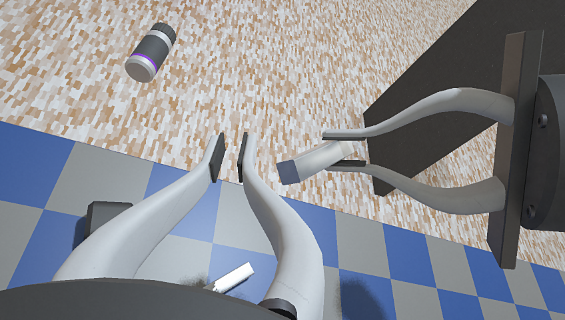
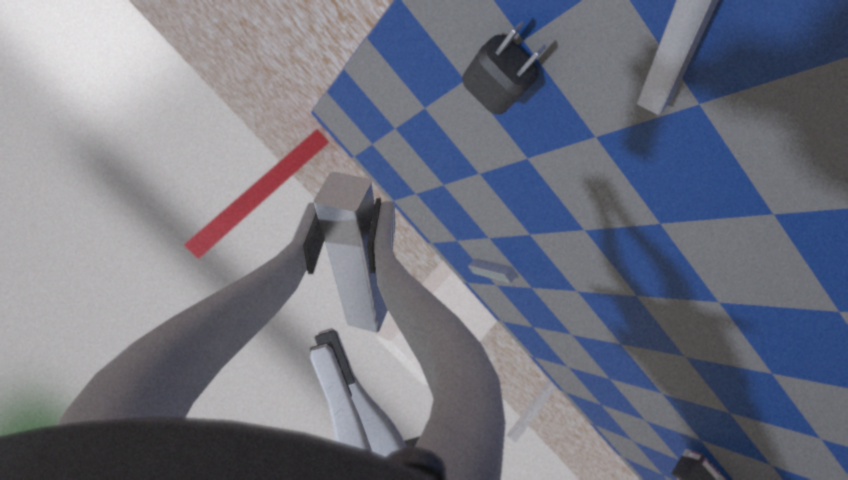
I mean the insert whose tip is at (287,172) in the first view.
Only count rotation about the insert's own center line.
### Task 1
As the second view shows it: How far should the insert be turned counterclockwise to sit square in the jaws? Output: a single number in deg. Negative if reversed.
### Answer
17
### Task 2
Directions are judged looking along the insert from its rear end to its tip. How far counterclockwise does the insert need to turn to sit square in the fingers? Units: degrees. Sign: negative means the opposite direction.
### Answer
17
